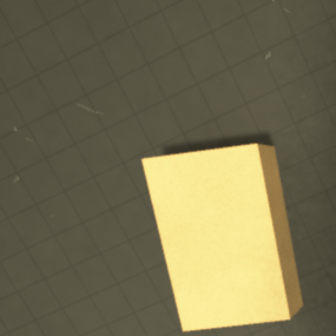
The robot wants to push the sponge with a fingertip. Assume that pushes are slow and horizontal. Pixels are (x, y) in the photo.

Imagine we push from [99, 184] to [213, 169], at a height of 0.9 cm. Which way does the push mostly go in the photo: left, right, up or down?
right

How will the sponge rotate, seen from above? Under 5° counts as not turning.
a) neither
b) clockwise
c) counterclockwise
b
